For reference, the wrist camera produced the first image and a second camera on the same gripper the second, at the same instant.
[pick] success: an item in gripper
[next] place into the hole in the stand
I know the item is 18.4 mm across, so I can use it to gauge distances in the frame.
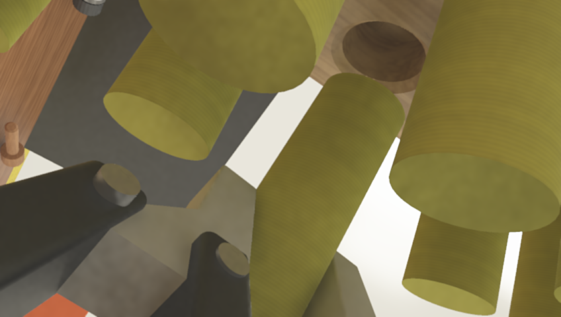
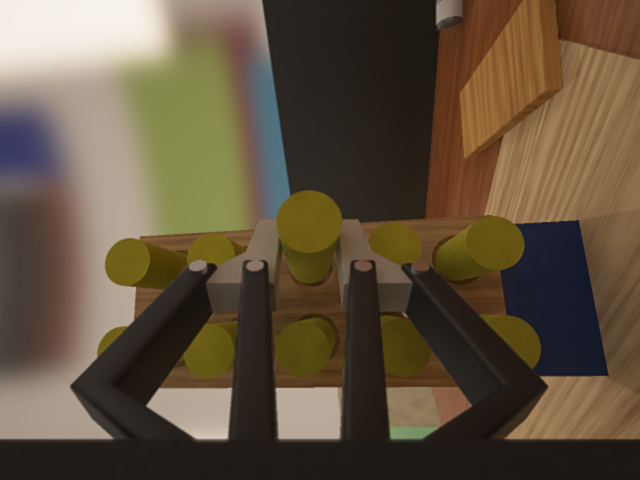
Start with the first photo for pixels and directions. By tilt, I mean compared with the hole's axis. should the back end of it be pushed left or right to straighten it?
right
